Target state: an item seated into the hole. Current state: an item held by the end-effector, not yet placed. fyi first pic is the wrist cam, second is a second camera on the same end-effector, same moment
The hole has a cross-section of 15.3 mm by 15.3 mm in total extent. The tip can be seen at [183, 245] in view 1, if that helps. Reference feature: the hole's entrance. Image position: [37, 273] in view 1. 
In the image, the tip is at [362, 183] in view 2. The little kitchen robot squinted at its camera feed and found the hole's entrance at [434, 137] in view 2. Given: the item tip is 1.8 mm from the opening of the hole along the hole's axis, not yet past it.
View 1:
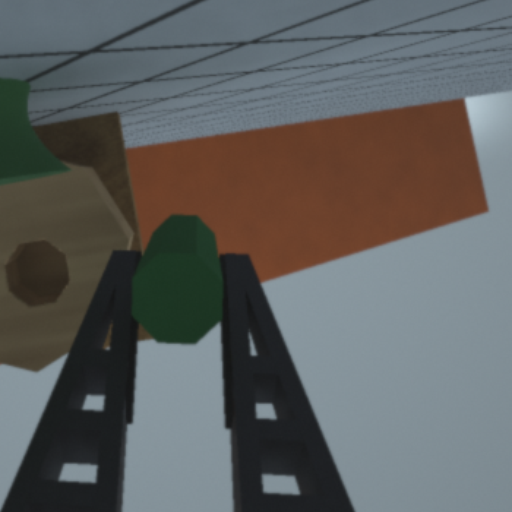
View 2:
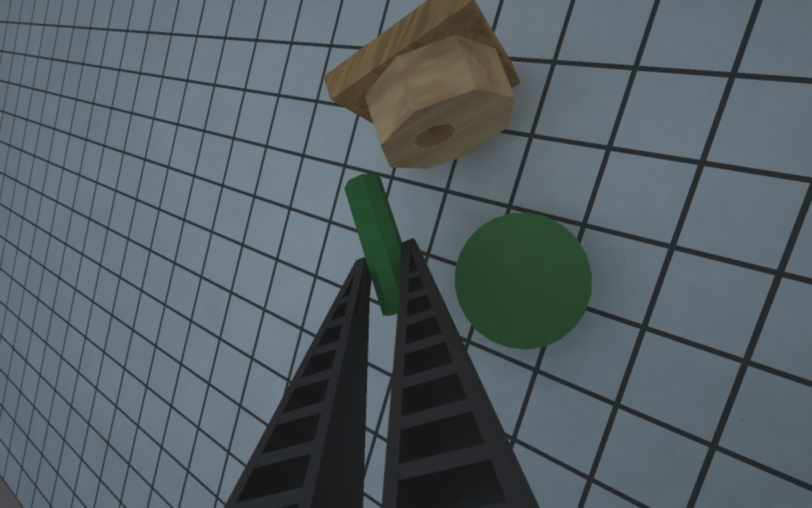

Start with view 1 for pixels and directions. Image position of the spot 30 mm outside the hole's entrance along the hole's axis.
[9, 293]
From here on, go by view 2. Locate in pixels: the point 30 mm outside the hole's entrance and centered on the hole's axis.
[460, 208]
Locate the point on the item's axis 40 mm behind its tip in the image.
[390, 271]
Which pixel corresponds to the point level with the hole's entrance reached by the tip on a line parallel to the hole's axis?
[361, 179]
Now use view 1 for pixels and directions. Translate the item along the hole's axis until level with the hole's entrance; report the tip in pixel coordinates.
[183, 244]
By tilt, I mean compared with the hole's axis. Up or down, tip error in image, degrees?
Up 3°
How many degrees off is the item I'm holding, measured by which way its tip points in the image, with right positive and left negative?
2°
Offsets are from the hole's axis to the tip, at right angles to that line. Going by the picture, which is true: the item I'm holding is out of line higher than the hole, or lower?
higher
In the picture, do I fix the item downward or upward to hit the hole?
Fix it downward in the picture.
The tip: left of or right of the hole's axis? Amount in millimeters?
Right, 36 mm
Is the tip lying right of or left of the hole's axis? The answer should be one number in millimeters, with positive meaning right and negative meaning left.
36
